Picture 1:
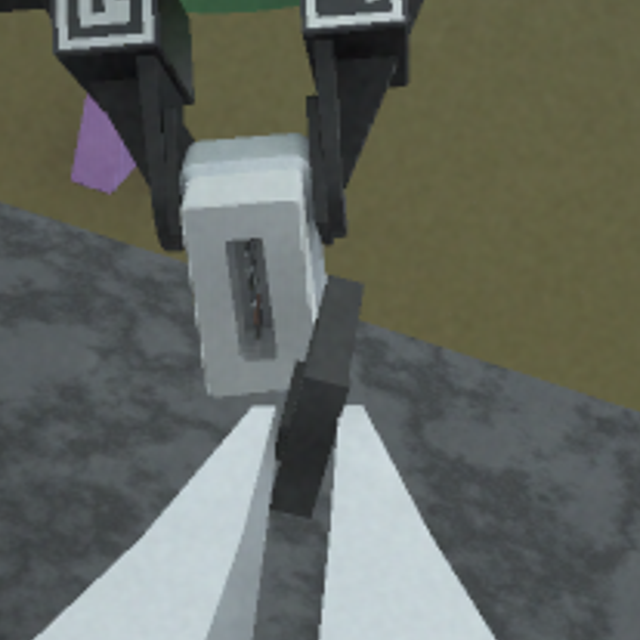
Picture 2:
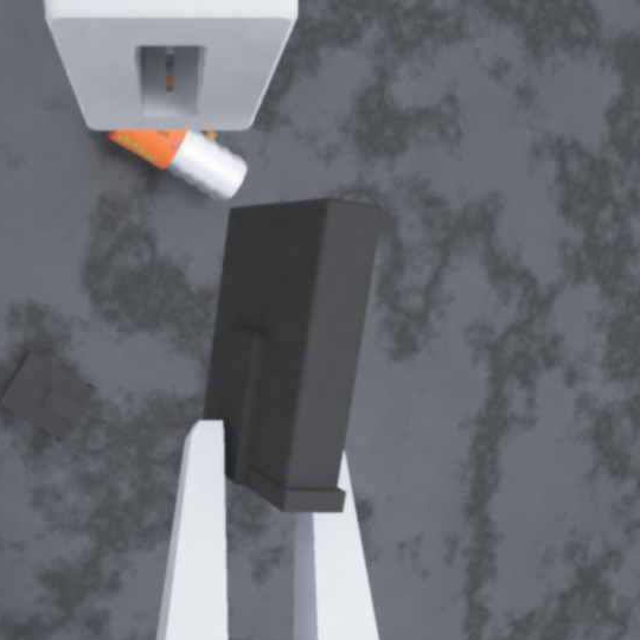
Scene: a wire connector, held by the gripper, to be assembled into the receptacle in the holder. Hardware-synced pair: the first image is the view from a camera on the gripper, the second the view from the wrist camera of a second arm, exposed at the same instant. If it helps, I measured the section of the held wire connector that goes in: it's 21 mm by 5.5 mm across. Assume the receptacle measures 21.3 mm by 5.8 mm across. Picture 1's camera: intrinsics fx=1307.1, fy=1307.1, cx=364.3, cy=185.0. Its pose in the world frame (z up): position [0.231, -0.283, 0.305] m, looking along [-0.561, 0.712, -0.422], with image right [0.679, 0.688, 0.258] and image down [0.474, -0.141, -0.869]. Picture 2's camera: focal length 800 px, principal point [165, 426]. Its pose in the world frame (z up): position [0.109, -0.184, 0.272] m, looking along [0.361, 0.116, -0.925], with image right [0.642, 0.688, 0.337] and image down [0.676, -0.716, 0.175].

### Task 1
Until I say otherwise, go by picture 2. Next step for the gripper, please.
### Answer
Swing the wire connector's rear end 7 degrees right and 3 degrees toward the camera, pivoting on its leading end. Twist it 19 degrees counterclockwise, as seen from its rear end. Move the wire connector 12 mm left and 2 mm toward the camera. Then push it straight in.

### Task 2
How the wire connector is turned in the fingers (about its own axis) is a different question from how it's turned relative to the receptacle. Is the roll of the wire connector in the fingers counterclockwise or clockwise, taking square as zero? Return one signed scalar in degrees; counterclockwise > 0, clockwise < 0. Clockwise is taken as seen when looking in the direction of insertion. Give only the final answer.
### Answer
-15
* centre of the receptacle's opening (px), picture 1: [251, 301]
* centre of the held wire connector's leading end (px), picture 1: [330, 336]
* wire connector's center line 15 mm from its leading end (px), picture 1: [318, 396]
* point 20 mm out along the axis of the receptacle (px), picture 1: [243, 367]
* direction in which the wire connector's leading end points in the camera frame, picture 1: [0.09, -0.45, 0.89]
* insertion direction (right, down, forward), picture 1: [-0.02, -0.39, 0.92]
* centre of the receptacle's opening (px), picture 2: [169, 86]
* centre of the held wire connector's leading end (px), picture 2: [297, 206]
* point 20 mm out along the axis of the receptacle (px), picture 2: [169, 308]
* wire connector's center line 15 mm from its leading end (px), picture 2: [275, 363]
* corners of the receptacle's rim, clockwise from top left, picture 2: [133, 45], [208, 45], [197, 116], [141, 116]
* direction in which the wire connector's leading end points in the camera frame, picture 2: [0.12, -0.98, -0.19]
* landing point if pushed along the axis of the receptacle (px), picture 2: [300, 91]
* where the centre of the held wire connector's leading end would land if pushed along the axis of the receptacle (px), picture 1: [330, 303]

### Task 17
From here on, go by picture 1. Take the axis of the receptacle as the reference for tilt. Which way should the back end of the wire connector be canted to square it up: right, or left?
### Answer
It should be canted right.

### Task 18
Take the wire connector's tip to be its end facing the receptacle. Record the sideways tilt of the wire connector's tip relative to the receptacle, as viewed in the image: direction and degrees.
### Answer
Right, 6°
